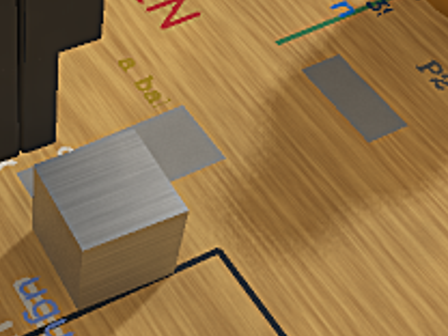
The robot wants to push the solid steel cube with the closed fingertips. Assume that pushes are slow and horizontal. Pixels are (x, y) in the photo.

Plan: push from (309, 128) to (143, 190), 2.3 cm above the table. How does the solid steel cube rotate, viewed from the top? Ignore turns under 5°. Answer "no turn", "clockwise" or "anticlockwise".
no turn
